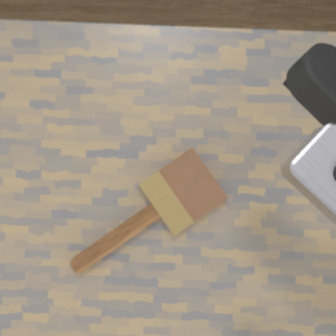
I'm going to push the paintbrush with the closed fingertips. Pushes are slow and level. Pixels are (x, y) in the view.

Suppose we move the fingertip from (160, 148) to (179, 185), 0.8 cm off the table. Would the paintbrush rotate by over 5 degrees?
Yes

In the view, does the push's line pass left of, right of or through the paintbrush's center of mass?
Right of it

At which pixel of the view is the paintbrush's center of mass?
(160, 207)
